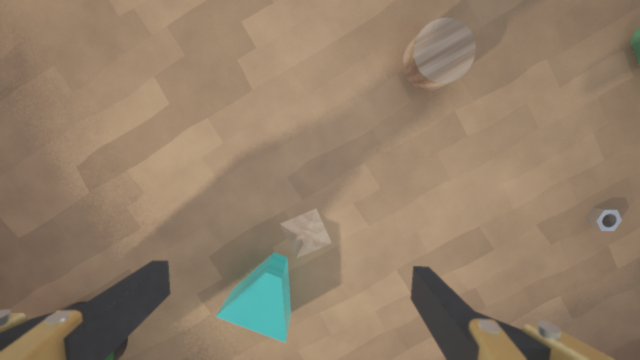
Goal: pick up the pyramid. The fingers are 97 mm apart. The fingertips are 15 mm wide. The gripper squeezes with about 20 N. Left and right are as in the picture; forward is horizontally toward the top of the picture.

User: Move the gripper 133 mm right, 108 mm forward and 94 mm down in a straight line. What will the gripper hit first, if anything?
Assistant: The cylinder
